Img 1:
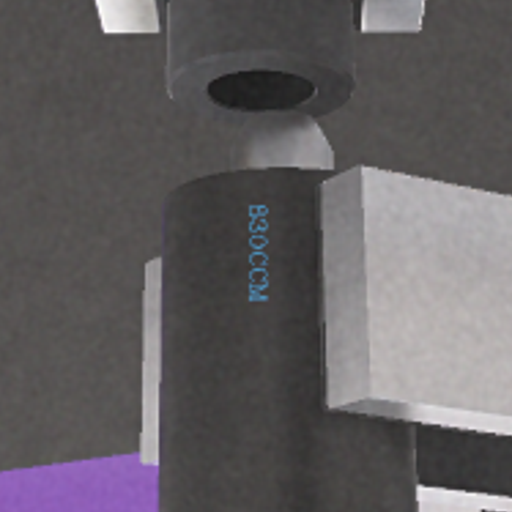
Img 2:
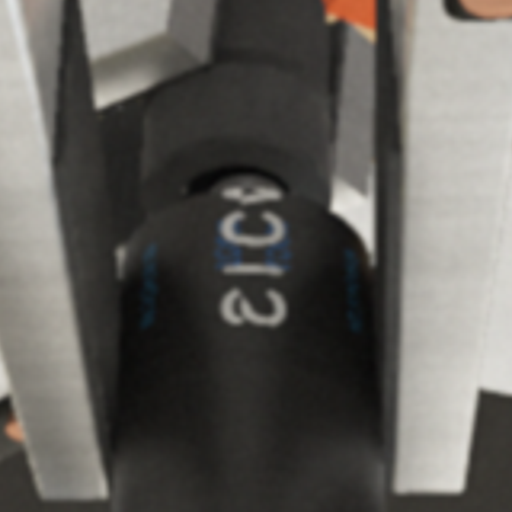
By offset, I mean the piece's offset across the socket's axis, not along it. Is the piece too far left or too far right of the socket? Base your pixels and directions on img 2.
right
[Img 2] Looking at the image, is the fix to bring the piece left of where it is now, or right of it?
The fix is to bring it left.
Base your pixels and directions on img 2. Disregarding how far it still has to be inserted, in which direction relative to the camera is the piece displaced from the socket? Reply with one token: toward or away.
toward
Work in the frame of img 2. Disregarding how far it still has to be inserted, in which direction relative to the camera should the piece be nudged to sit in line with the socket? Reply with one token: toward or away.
away
